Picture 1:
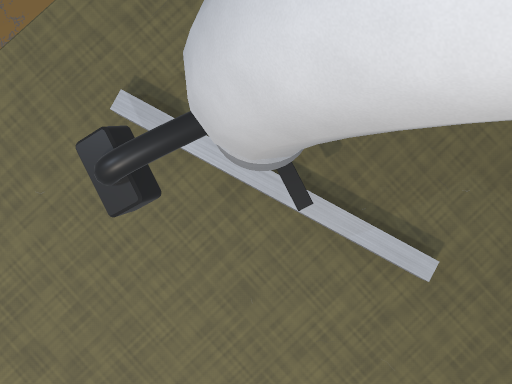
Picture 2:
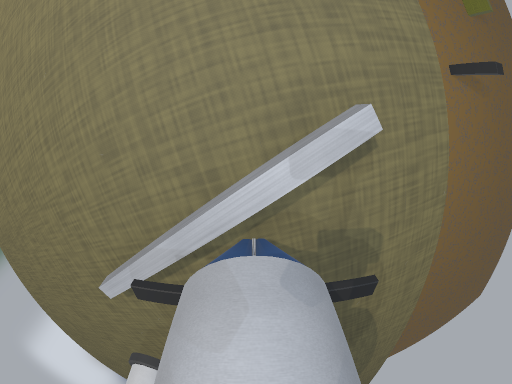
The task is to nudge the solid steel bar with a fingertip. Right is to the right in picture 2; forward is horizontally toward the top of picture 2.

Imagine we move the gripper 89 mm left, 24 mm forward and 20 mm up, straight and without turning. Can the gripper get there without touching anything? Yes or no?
No

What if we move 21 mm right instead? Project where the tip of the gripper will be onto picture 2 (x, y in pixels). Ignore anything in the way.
(286, 242)

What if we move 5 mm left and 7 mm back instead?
(246, 252)
